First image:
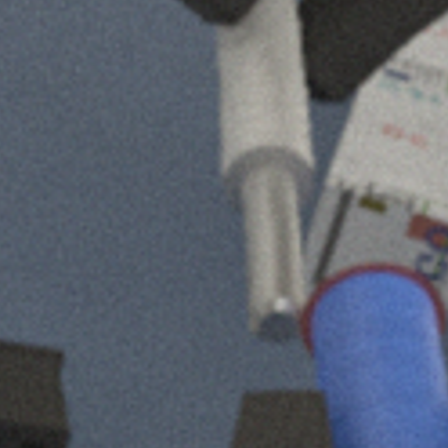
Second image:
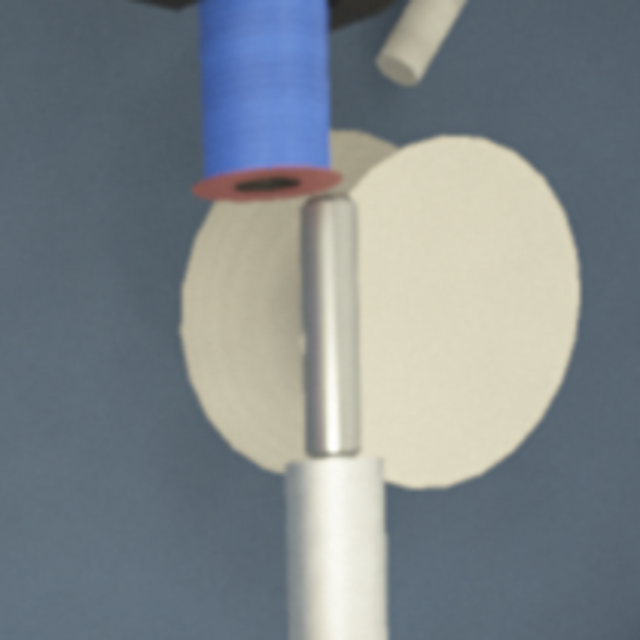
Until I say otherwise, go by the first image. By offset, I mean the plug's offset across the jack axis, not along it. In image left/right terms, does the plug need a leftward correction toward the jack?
No

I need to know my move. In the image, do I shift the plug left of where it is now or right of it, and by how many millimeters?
Right of it, 6 mm
